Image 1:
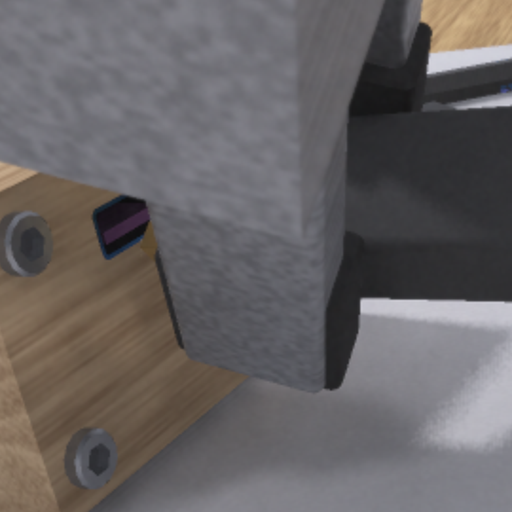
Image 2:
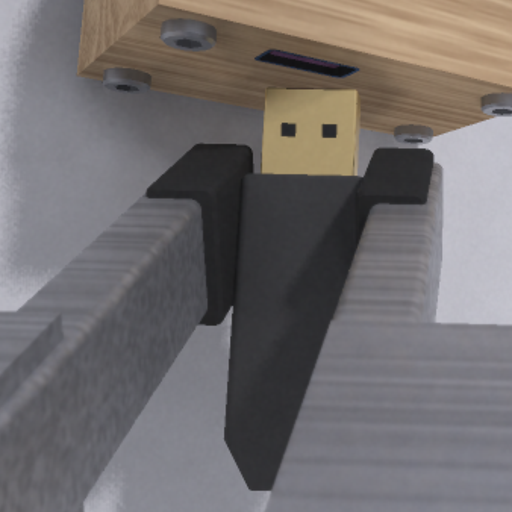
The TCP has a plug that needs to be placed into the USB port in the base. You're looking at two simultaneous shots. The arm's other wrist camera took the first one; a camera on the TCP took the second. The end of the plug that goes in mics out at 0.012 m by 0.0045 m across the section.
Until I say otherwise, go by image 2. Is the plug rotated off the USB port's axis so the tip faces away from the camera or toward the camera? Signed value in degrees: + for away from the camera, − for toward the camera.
0

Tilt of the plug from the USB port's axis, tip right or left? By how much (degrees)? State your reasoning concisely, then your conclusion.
Tip at (314, 92)
30 mm back along its center line: (301, 321)
If it were straight, that would be at (301, 321)
The difference has a component of 0.2 px right
At about 8.0 px/mm, that's 0.2 / 8.0 = 0.0 mm
Its rear end leans asin(0.0 / 30) = 0° that way
Final answer: 0°

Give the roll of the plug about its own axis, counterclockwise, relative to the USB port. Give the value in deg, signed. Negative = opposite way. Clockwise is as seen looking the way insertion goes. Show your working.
Across its tip, its midline runs from (268, 91) to (359, 93)
Matched to the USB port, that would run from (272, 84) to (353, 100)
So it's rolled about 36° counterclockwise
Final answer: 36
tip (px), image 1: (167, 211)
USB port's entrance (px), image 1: (135, 215)
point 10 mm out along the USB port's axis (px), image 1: (208, 213)
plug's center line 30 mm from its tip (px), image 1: (411, 206)
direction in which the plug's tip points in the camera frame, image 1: [-0.85, -0.04, 0.53]
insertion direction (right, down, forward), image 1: [-0.85, -0.04, 0.53]
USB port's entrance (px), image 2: (307, 64)
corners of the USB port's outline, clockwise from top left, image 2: (257, 59), (272, 50), (357, 69), (340, 77)
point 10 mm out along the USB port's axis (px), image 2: (303, 137)
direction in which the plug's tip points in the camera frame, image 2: [0.03, -0.98, 0.18]
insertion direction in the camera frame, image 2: [0.03, -0.98, 0.18]
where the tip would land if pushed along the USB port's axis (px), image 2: (315, 65)
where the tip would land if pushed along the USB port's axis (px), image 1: (142, 212)
